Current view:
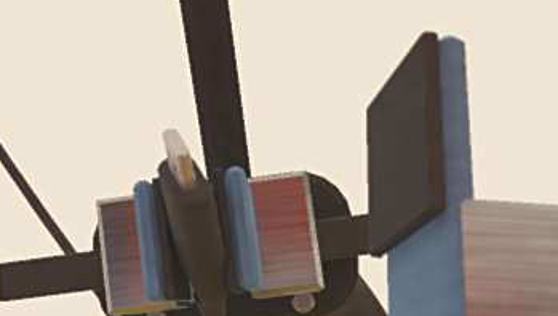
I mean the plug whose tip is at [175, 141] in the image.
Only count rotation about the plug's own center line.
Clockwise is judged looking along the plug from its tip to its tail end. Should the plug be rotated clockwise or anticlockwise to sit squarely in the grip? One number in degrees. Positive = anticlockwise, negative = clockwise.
-18
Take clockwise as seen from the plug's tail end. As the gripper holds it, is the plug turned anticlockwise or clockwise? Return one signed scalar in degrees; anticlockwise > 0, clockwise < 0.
-18
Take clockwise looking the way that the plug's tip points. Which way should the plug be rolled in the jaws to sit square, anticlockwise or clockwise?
anticlockwise
